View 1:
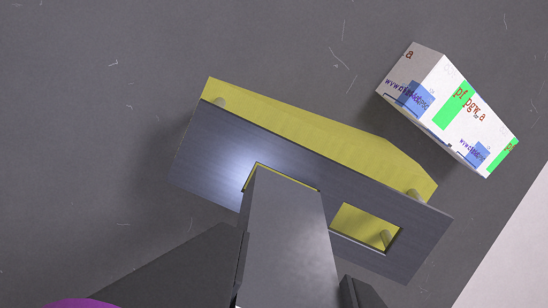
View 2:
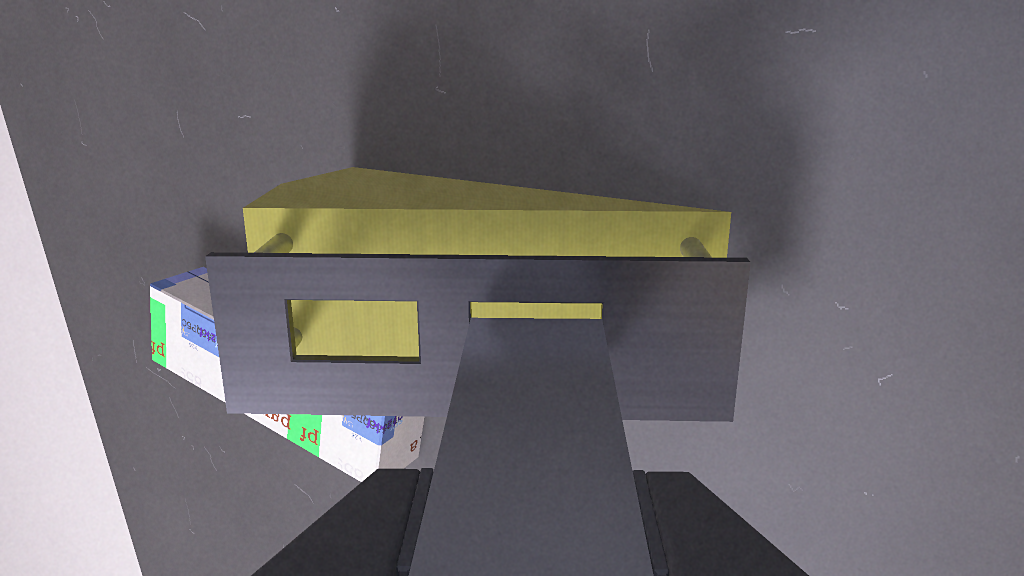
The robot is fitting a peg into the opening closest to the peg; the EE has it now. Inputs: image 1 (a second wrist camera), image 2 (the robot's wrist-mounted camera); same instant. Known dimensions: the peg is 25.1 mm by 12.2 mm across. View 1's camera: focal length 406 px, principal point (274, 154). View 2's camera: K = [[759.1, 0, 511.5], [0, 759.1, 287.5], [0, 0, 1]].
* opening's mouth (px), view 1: (280, 191)
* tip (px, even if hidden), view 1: (281, 191)
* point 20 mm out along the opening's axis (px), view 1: (279, 216)
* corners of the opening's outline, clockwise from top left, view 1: (256, 162), (319, 190), (303, 218), (242, 191)
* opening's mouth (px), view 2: (535, 334)
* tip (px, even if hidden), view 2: (536, 345)
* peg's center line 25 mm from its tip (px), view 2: (534, 406)
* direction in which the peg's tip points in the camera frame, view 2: [0.04, -0.33, 0.94]
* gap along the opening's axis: 2.6 mm
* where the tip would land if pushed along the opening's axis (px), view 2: (536, 339)
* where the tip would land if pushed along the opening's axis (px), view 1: (281, 188)

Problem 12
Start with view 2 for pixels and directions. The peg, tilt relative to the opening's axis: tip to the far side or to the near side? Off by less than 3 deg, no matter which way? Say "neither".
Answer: neither

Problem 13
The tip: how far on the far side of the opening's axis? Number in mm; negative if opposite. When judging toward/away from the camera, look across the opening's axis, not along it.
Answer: 1.2

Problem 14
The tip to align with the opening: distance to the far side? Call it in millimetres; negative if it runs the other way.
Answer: -1.2
